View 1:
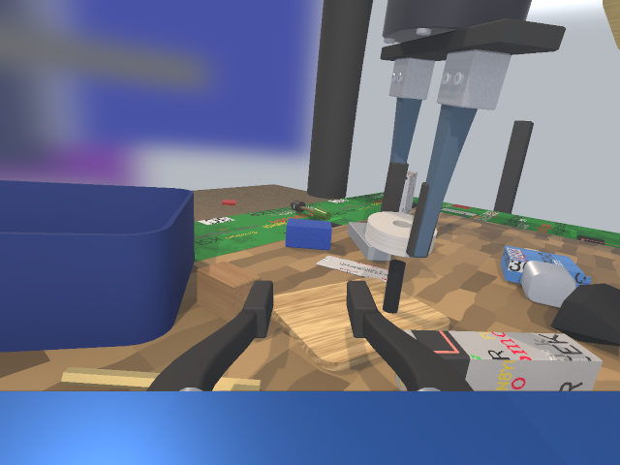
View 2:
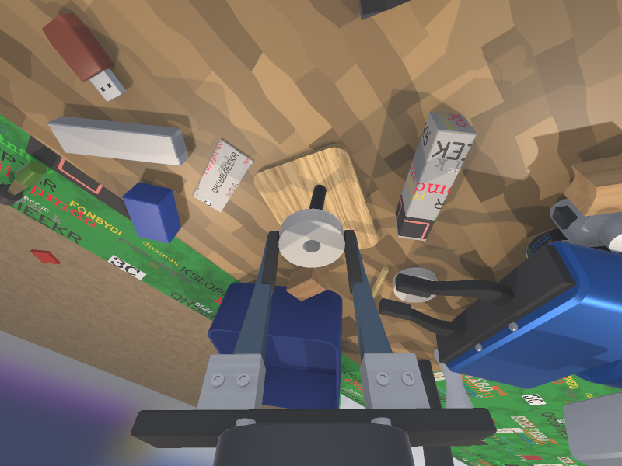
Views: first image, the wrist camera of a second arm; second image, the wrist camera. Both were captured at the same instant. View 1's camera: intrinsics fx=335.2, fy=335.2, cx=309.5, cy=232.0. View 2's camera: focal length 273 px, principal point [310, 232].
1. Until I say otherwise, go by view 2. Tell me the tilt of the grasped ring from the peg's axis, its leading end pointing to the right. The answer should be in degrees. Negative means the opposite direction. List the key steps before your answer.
Leading end at [311, 233]
10 mm back along its center line: [311, 246]
If it were straight, that would be at [308, 246]
The difference has a component of 2.9 px to the right
At about 1.98 px/mm, that's 2.9 / 1.98 = 1.5 mm
Its tail end leans asin(1.5 / 10) = 9° that way, so its leading end points to the left
=> -9
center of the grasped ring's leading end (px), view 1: [398, 241]
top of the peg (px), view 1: [397, 262]
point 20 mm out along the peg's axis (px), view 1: [403, 225]
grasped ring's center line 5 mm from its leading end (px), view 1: [400, 232]
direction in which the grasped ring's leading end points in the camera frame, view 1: [-0.09, 0.91, 0.41]
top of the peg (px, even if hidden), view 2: [314, 217]
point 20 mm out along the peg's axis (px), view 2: [308, 242]
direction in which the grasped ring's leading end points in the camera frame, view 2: [0.00, -0.68, 0.73]
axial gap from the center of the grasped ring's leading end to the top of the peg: 11.3 mm
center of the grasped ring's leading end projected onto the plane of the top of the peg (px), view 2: [314, 219]
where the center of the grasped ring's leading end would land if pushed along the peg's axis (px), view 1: [394, 262]

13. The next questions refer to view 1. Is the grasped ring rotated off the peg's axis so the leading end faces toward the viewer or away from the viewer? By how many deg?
away, 8°

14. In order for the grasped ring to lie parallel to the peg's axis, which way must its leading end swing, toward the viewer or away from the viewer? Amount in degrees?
toward, 8°
